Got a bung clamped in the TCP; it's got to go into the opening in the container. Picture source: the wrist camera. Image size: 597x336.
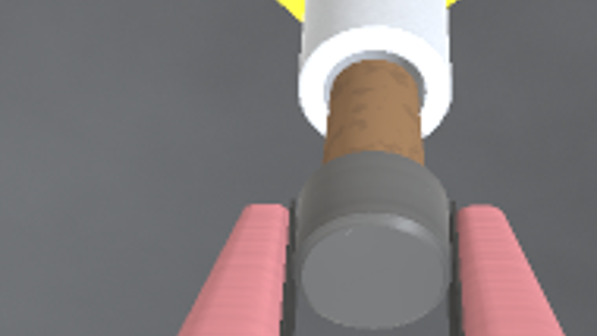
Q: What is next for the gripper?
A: It's lined up and straight, so guide it straight in.
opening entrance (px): [374, 93]
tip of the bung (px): [374, 95]
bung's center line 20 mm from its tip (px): [373, 188]
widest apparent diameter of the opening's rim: 103 px
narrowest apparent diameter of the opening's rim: 84 px
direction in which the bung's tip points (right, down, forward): [0.01, -0.66, 0.75]
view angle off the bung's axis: 36°

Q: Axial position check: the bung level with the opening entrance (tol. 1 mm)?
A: yes
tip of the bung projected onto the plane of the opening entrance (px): [374, 95]
